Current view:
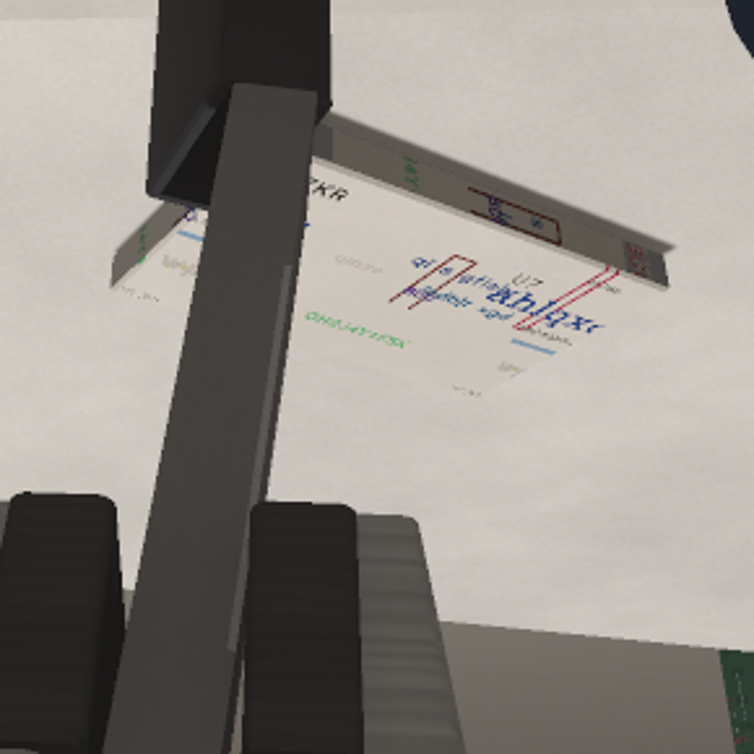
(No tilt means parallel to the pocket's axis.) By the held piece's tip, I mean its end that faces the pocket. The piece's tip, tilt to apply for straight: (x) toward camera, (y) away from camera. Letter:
x

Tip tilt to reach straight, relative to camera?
3.5° toward the camera.

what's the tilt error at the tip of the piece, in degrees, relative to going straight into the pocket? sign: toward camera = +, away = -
-3.5°

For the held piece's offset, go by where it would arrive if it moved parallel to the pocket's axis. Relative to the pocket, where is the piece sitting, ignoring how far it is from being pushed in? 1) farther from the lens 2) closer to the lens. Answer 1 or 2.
2

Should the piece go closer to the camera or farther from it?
Farther

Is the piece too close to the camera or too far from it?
Too close

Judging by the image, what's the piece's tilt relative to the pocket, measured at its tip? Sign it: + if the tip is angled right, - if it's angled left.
7.0°

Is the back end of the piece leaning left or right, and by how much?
Left, 7.0°

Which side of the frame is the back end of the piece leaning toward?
Left

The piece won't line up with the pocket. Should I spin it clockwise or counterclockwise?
Spin it 22.2° clockwise.

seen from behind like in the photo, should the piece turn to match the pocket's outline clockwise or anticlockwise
clockwise

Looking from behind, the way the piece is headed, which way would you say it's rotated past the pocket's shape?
Counterclockwise.

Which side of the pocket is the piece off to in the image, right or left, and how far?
Right, 3.7 mm
